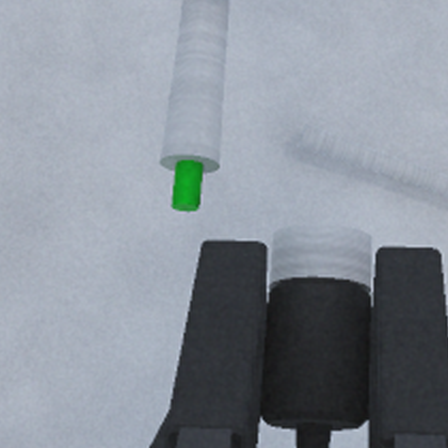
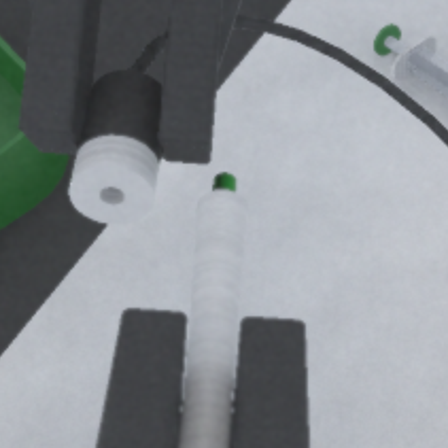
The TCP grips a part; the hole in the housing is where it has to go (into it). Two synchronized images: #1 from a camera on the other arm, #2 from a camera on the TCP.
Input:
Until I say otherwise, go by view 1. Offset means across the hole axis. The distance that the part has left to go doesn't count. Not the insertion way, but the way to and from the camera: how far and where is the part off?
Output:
5.9 mm too close to the camera
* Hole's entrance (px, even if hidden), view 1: (322, 238)
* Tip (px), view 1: (185, 207)
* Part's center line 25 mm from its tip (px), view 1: (203, 33)
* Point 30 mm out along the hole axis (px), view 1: (331, 38)
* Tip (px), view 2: (225, 180)
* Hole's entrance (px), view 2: (112, 195)
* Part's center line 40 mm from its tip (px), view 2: (207, 403)
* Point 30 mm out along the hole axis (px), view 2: (83, 353)
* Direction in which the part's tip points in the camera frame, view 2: [0.02, -0.65, 0.76]
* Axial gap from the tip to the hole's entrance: 1.4 mm
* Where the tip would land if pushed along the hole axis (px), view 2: (225, 173)
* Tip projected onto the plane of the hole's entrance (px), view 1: (184, 218)
